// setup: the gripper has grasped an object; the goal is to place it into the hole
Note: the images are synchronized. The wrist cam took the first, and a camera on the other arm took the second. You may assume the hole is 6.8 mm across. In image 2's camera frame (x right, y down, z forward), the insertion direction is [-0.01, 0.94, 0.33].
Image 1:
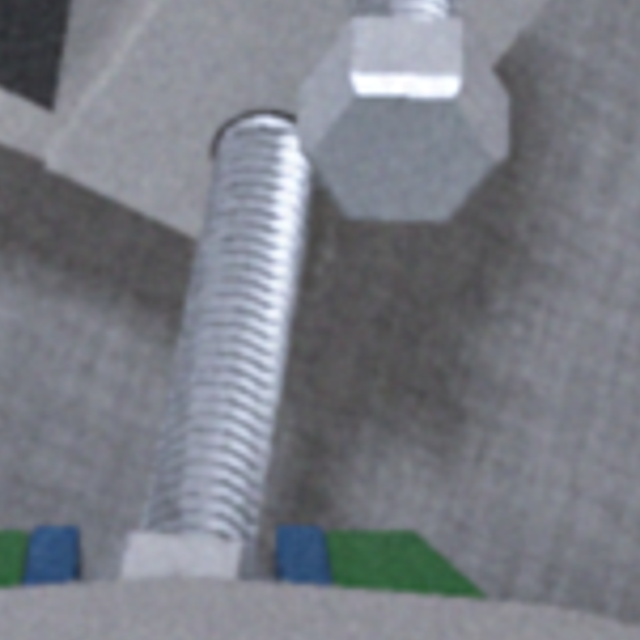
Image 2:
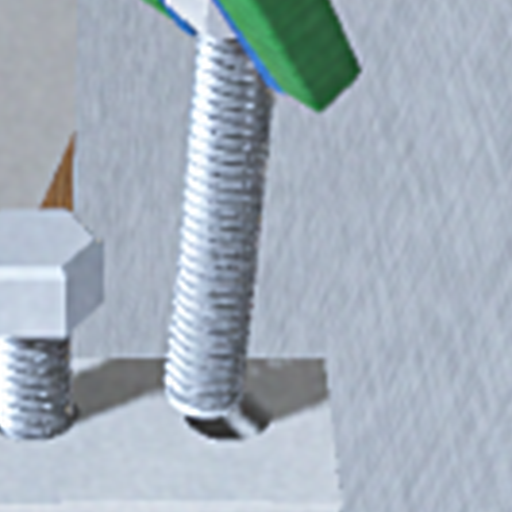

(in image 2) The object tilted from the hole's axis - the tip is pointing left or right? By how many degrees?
left, 4 deg
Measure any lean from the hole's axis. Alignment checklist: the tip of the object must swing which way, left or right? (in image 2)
right
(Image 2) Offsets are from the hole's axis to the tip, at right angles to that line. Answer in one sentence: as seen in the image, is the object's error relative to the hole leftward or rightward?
Its error is leftward.
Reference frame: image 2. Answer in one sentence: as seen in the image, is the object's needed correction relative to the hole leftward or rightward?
Its needed correction is rightward.
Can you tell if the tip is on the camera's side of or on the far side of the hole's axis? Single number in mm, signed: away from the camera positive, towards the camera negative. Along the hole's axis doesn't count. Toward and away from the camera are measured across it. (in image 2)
-1.0
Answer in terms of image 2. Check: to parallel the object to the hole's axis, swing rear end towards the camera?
no
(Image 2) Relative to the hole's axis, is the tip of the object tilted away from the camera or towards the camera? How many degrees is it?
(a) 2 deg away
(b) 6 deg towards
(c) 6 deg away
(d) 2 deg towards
a
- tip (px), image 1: (268, 153)
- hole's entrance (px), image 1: (268, 156)
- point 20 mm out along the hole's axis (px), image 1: (249, 397)
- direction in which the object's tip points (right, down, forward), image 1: [0.14, -0.77, 0.62]
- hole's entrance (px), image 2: (228, 413)
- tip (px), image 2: (204, 394)
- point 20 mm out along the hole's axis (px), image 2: (232, 180)
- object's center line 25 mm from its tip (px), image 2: (232, 104)
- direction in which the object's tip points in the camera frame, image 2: [-0.08, 0.93, 0.37]
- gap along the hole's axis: 2.4 mm
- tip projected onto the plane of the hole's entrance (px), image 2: (203, 421)
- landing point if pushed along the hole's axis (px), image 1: (270, 127)
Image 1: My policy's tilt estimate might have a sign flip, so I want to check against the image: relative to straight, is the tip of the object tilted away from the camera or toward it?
The tip is tilted toward the camera.
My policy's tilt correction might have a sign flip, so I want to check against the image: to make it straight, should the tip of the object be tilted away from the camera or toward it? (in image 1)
The tip should be tilted away from the camera.
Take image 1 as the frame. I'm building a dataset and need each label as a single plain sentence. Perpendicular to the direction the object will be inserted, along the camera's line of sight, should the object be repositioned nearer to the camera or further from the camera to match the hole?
It should be repositioned further from the camera.
